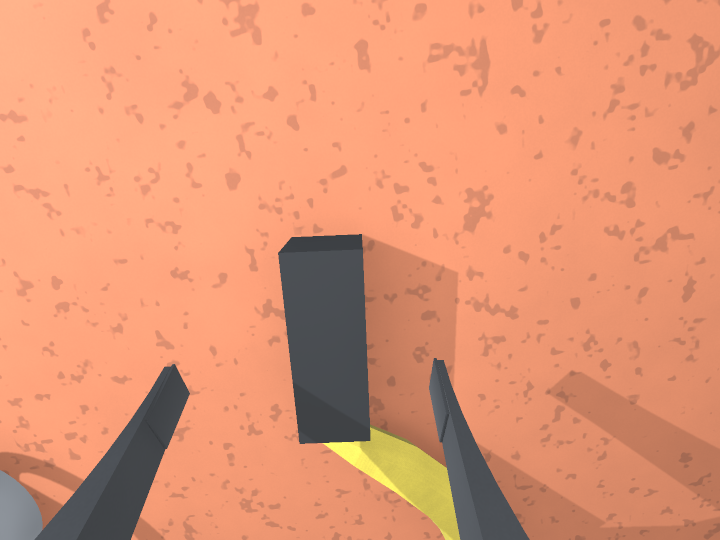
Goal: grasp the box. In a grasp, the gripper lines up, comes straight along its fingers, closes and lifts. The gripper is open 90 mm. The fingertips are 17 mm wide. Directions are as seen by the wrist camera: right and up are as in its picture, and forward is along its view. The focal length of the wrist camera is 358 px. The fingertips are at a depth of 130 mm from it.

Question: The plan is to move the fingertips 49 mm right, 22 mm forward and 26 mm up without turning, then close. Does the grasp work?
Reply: No.

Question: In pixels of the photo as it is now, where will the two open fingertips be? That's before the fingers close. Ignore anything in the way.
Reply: [323, 302] and [536, 297]

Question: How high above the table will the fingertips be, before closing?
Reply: 18 mm
